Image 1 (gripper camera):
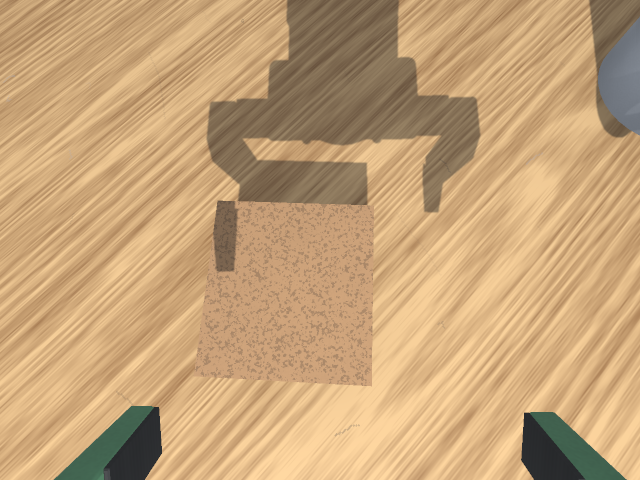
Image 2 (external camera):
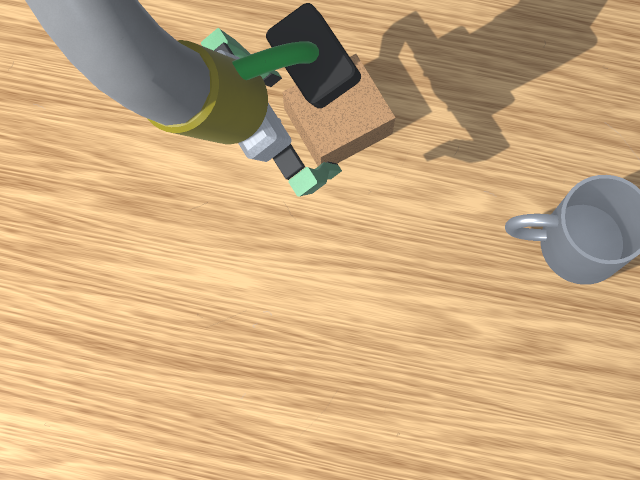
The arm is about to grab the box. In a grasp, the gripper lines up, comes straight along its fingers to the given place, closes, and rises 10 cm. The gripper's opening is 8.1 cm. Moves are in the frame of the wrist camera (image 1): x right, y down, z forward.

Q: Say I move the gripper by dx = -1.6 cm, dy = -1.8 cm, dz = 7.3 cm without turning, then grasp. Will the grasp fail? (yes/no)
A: no

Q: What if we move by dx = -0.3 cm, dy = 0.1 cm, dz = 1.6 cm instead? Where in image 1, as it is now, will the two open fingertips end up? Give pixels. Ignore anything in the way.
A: [172, 404] and [478, 409]

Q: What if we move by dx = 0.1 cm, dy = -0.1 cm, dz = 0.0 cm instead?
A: [167, 423] and [528, 429]

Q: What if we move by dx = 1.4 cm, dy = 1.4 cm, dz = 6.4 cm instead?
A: [262, 389] and [474, 392]

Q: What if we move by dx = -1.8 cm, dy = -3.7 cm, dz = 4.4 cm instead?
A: [157, 260] and [399, 259]
